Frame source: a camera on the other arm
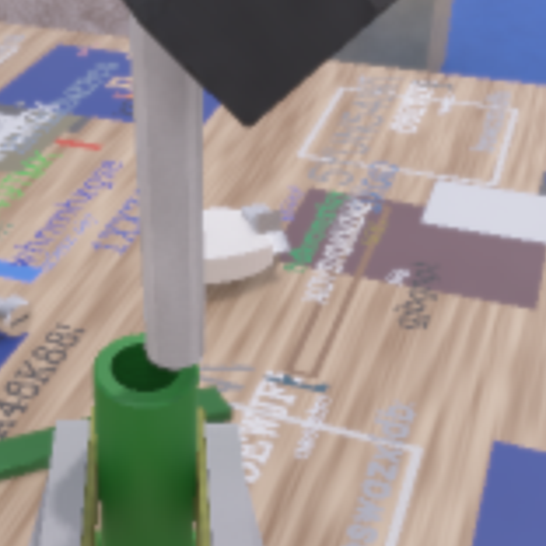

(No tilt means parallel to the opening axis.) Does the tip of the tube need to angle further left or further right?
Further left
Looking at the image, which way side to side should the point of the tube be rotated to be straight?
Left
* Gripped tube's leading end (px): (175, 347)
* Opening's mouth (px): (145, 366)
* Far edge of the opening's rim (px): (145, 342)
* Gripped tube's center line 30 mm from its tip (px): (168, 124)
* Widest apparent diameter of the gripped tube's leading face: 59 px
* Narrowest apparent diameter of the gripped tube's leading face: 41 px
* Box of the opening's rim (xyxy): [110, 342, 180, 392]
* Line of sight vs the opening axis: 46°
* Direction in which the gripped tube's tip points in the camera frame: [0.08, 0.78, 0.62]
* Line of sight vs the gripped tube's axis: 46°
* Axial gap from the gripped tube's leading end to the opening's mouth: 2.2 mm
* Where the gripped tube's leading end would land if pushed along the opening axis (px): (175, 362)
